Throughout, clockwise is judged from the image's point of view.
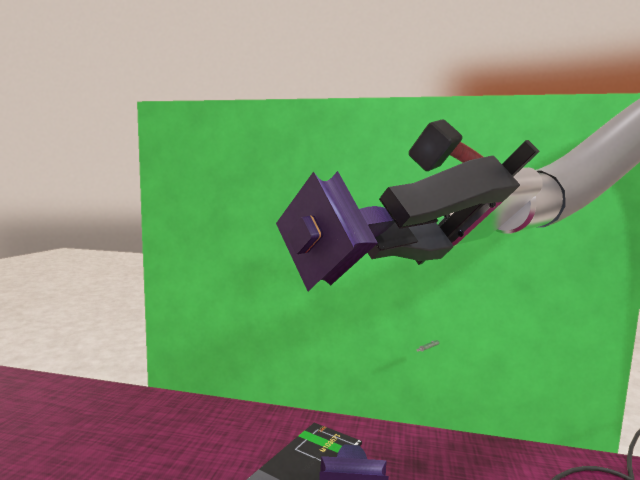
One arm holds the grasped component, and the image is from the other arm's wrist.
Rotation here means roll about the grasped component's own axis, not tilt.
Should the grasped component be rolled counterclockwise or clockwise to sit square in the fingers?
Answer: Counterclockwise
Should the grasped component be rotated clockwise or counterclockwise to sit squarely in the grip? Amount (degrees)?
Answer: Counterclockwise, 6.0°
